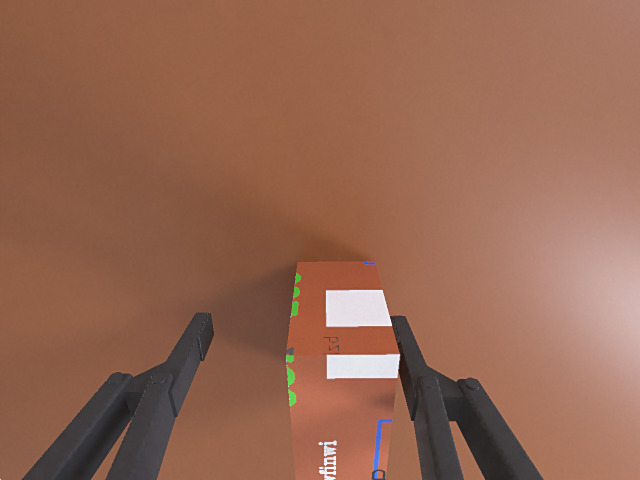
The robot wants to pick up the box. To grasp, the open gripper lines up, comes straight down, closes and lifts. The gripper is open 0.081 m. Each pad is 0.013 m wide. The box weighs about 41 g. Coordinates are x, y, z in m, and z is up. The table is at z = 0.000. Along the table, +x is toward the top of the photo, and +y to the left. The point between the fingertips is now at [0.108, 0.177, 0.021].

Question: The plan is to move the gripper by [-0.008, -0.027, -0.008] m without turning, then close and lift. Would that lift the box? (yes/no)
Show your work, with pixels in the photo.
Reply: Open fingertips: [273, 326] and [438, 329]
Their height above the table: 0.013 m
Way in: clear.
The fingers overlap it by 0.048 m from their tips.
Width at the pads: 0.037 m
Once gripped, the pads press on it head-on.
Weight: about 41 g
Center of mass: [338, 362], 0.005 m horizontally from the middle of where it's gripped
The pads can hold that.
Answer: yes

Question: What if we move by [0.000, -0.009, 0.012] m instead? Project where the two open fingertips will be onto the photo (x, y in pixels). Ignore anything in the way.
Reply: [227, 341] and [415, 344]

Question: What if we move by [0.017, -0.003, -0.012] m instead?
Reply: [221, 278] and [394, 281]

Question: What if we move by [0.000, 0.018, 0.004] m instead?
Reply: [170, 328] and [350, 331]
